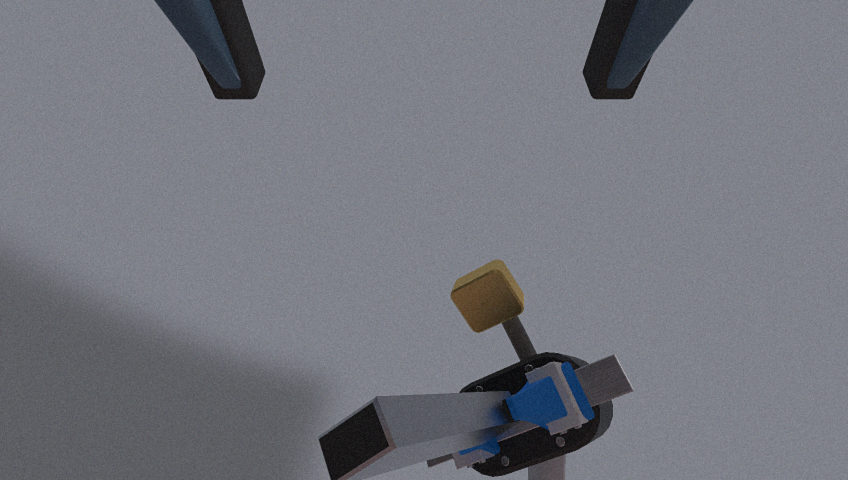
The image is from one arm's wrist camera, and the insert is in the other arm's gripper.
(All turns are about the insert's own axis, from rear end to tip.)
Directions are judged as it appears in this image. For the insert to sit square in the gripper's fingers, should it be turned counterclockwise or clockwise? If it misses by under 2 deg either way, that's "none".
Clockwise
